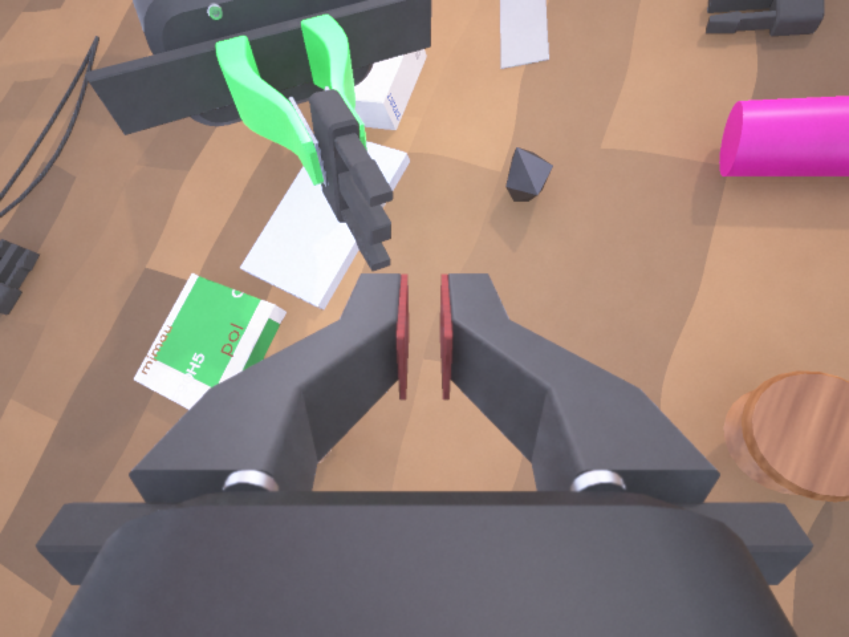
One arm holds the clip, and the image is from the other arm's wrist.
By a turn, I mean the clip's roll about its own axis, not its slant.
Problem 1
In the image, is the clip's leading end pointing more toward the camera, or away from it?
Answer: Toward
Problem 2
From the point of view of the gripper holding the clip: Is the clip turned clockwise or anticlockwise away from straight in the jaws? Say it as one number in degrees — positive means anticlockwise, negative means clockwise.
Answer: 4.9
